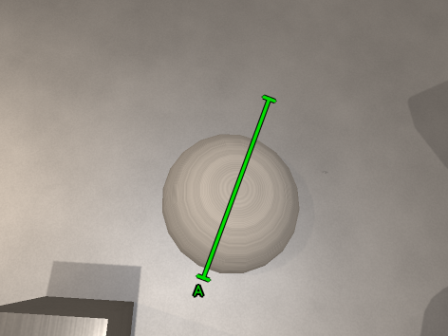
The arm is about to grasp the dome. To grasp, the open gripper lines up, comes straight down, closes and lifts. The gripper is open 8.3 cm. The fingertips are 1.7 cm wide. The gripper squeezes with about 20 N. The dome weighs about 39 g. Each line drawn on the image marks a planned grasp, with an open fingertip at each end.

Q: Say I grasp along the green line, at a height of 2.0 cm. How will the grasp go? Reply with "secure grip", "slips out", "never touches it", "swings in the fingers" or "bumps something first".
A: slips out
